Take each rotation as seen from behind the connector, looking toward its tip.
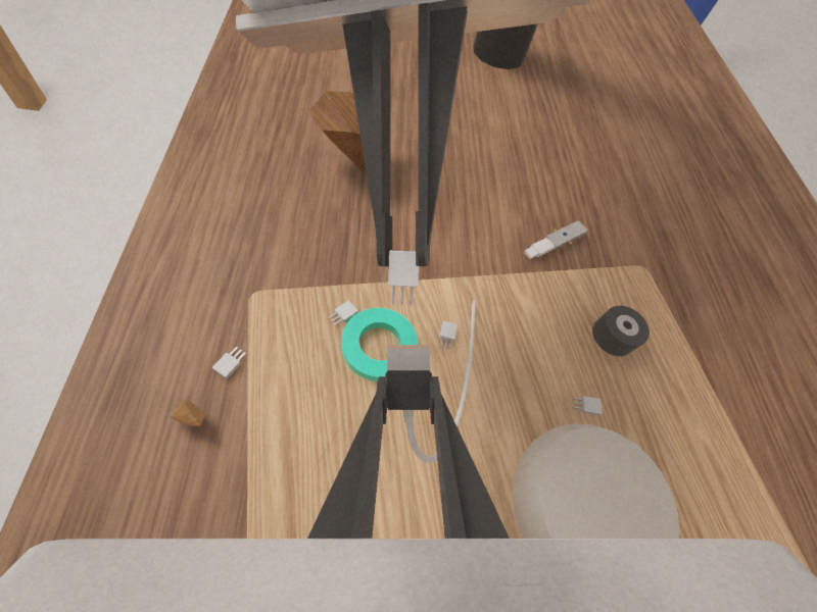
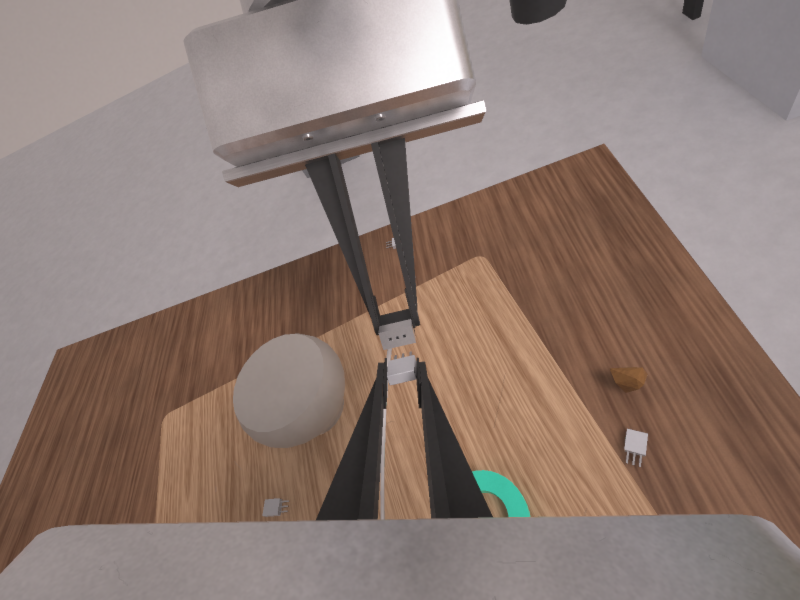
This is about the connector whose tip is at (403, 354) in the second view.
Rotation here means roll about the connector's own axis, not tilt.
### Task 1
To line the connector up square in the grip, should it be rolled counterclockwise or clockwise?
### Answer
clockwise
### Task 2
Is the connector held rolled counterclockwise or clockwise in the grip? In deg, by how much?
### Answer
14.9 degrees counterclockwise
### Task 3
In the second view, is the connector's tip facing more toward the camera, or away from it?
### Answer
away
